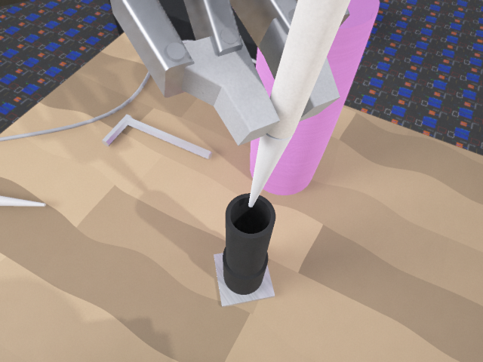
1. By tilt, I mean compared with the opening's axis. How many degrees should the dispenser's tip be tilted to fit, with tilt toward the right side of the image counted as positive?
6°
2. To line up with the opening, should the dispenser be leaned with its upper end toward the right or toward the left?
Its upper end should be leaned toward the left.
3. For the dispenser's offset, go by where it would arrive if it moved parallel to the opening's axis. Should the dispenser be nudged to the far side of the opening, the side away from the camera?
No
